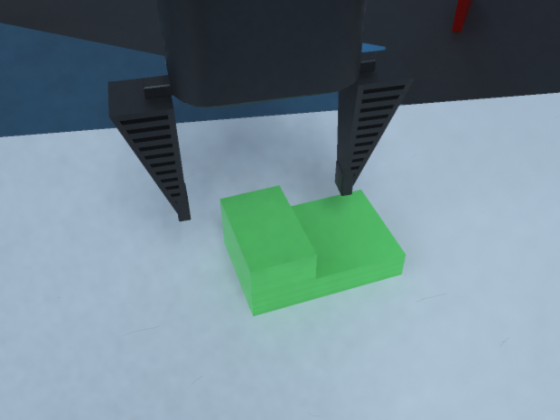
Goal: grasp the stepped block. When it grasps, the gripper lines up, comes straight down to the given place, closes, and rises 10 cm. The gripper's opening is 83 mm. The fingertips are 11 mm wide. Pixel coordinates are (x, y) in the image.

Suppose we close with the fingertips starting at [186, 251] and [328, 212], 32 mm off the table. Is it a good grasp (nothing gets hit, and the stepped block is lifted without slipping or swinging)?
Yes.
